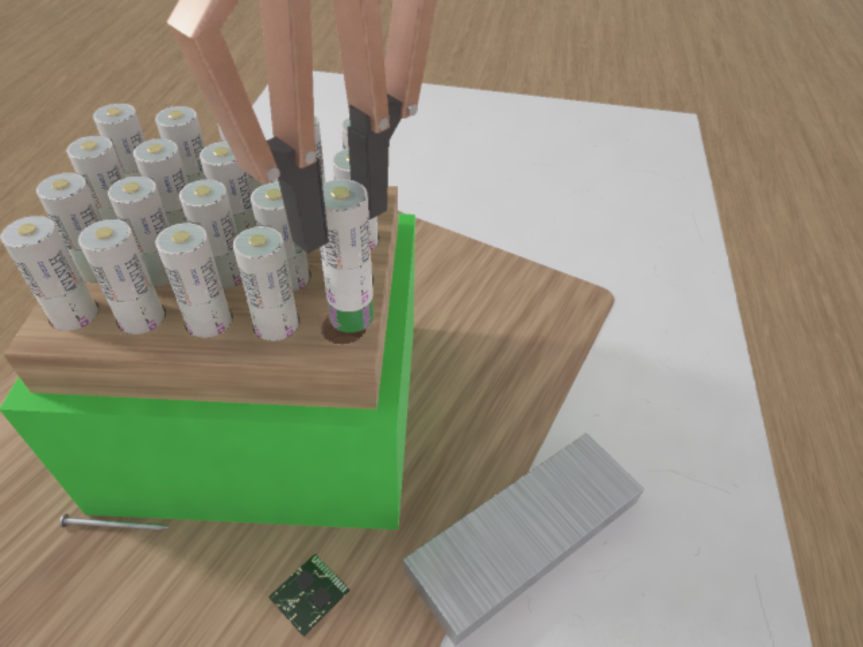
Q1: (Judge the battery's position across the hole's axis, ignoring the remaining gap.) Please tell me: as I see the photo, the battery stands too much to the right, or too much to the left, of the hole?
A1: Too much to the right

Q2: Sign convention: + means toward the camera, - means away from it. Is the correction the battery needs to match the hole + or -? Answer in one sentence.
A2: The correction is -.

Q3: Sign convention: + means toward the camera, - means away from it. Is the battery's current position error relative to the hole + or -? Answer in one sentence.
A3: The error is +.
